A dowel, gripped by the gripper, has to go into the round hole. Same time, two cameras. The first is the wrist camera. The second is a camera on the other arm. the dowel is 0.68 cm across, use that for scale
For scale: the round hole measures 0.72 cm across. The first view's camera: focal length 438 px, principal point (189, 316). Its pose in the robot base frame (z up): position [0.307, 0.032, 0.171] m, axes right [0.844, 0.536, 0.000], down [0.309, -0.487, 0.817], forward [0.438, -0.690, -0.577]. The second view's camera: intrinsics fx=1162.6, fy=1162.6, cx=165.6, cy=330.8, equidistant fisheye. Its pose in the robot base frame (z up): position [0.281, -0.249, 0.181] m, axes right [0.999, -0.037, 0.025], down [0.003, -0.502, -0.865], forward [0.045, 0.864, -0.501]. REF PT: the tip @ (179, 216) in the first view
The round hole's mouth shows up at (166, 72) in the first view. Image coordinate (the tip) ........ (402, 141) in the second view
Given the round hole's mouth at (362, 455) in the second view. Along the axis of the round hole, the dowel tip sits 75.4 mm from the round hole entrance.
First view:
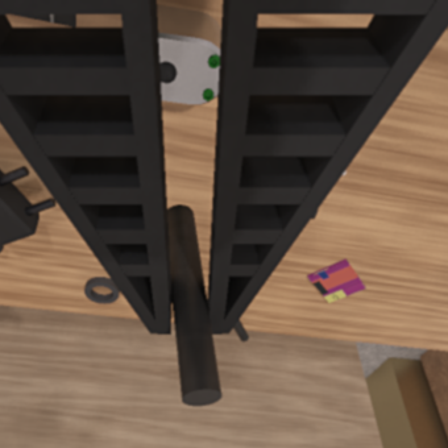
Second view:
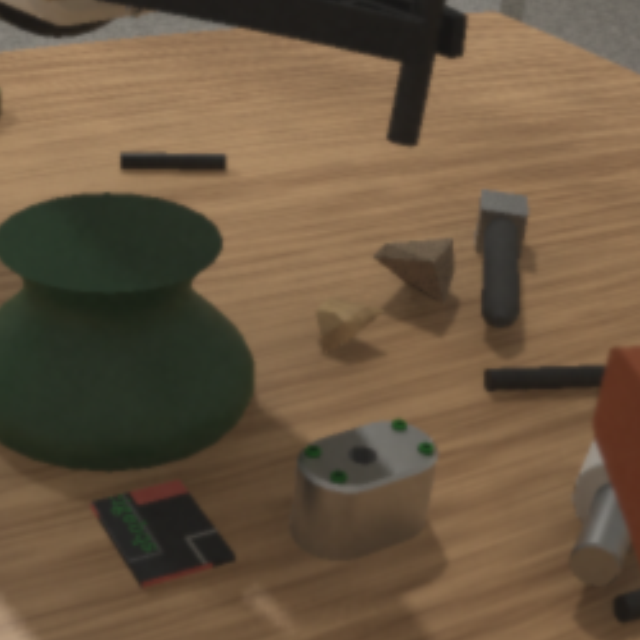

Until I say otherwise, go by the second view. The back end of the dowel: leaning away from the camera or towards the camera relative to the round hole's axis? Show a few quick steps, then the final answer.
Tip at (402, 141)
20 mm back along its center line: (420, 49)
If it were straight, that would be at (412, 50)
The difference has a component of 1.6 px away from the camera
At about 1.28 px/mm, that's 1.6 / 1.28 = 1.2 mm
Its back end leans asin(1.2 / 20) = 3° that way, so its tip points towards the camera
So: Away
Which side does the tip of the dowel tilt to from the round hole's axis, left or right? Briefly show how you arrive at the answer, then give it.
Tip at (402, 141)
20 mm back along its center line: (420, 49)
If it were straight, that would be at (412, 50)
The difference has a component of 8.0 px right
At about 4.88 px/mm, that's 8.0 / 4.88 = 1.6 mm
Its back end leans asin(1.6 / 20) = 5° that way, so its tip points left
So: Left
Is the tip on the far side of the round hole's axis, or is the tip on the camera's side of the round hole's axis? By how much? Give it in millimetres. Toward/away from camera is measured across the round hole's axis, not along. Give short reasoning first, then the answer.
The second view: tip at (402, 141), round hole at (362, 455)
The first view: tip at (179, 216), round hole at (166, 72)
Let g be the gap along the axis, d the offset away from the second view's camera, and s the offset to the right in the second view
s ≈ -0.3 mm
In the second view it looks 66.0 mm out along the axis: 0.82 g + 0.58 d = 66.0
In the first view it looks 27.5 mm out along the axis: 0.44 g - 0.68 d + 0.59 s = 27.5
Solving: g = 75.0 mm, d = 7.8 mm
So: Far side, 7.8 mm
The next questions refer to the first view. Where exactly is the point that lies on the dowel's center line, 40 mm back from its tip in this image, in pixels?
(199, 379)
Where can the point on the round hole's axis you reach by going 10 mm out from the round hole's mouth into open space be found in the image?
(165, 88)
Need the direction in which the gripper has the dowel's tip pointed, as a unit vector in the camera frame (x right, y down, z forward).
[-0.10, -0.82, 0.56]
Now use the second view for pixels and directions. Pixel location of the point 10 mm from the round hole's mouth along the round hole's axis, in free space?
(367, 420)
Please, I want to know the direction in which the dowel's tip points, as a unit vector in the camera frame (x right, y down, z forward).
[-0.12, 0.88, 0.46]
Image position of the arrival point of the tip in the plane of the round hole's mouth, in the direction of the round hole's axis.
(363, 436)
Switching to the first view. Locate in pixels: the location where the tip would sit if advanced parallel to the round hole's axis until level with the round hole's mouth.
(182, 55)
